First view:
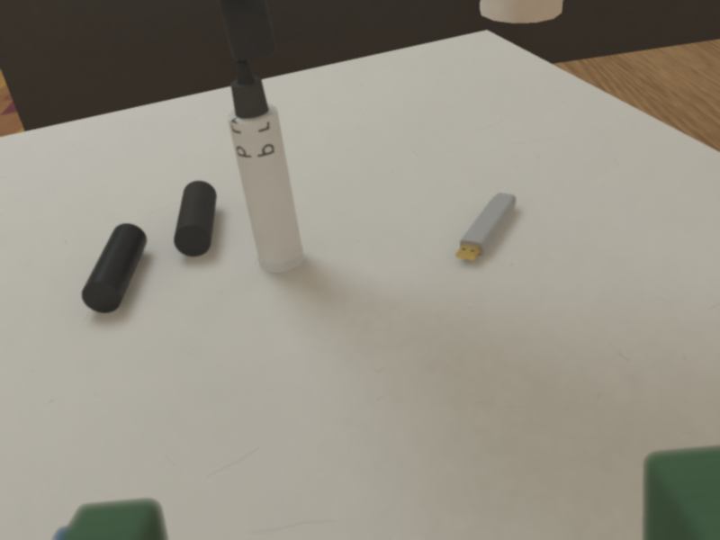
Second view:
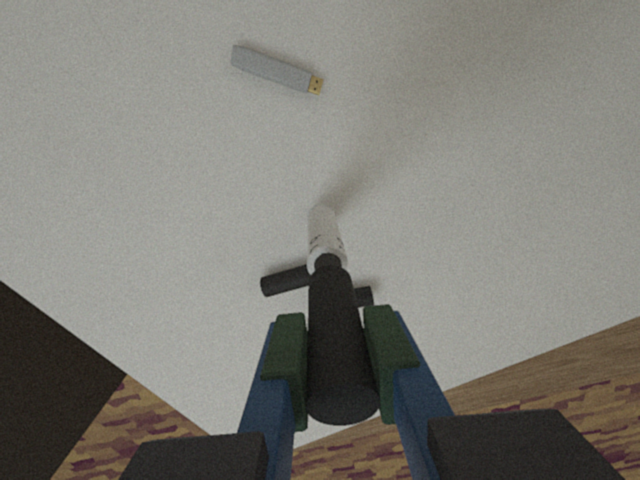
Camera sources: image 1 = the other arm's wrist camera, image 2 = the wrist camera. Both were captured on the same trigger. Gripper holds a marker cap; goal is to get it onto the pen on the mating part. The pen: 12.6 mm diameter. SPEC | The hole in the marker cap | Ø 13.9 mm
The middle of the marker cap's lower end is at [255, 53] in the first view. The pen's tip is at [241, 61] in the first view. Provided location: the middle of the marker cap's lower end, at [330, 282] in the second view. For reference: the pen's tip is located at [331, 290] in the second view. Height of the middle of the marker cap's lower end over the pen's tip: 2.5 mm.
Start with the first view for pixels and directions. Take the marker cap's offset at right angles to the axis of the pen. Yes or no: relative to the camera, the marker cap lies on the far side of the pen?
No
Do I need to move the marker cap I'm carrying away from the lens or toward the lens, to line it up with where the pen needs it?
I need to move it away from the lens.
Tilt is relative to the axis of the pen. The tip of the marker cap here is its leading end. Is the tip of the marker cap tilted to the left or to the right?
The tip is tilted to the right.
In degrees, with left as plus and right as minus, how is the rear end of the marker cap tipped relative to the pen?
+3°
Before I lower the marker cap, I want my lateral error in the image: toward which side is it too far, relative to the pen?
The right.
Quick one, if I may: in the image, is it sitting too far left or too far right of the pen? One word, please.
right
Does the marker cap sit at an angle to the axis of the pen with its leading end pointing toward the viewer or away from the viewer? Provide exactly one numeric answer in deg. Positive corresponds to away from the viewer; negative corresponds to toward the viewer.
-2
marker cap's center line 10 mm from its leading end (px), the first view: [247, 24]
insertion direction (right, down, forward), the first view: [0.11, 0.82, 0.56]
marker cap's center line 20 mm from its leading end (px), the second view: [334, 325]
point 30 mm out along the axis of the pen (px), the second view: [340, 356]
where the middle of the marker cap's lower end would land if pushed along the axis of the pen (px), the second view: [329, 278]
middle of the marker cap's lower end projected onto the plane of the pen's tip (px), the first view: [256, 59]
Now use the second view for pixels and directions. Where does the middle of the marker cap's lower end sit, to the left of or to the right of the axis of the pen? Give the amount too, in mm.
0.0 mm
